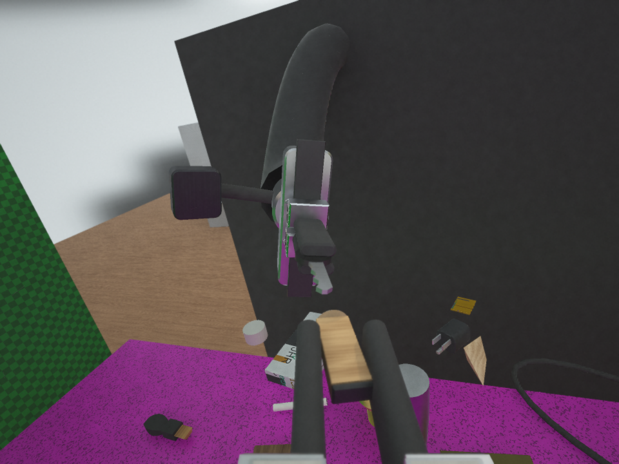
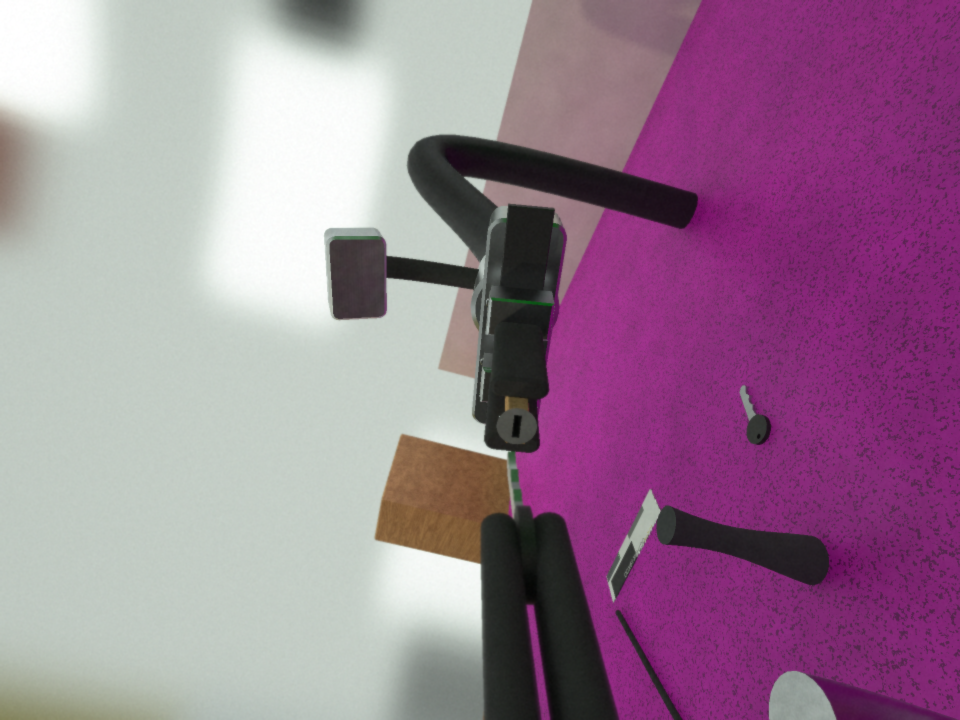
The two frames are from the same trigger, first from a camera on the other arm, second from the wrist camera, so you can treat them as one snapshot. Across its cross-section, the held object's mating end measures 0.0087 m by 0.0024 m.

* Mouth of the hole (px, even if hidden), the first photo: (332, 324)
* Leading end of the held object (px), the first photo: (324, 292)
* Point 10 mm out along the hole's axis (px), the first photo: (327, 310)
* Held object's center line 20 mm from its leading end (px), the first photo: (318, 273)
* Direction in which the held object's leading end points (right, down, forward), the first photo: [0.12, 0.32, -0.94]
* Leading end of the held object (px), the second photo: (510, 457)
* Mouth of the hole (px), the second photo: (516, 426)
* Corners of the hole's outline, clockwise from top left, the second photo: (514, 414), (522, 415), (519, 437), (511, 437)
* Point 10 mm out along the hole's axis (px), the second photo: (517, 439)
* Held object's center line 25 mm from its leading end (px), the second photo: (517, 505)
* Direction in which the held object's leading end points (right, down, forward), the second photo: [-0.02, -0.35, 0.94]
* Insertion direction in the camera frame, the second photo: [0.05, -0.34, 0.94]
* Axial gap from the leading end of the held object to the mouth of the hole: 0.0213 m
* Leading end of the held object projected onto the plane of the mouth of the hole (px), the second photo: (510, 426)
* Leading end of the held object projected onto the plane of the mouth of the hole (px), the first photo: (333, 319)
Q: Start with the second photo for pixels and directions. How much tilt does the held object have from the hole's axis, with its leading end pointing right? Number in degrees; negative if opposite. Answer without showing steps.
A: -4
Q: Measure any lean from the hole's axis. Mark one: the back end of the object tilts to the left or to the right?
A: right
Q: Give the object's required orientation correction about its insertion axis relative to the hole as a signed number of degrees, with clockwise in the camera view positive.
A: 5°
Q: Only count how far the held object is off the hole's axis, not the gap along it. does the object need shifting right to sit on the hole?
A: yes
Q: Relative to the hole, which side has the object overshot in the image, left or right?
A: Left
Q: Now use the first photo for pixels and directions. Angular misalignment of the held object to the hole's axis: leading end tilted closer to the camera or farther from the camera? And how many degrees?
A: 4 degrees closer
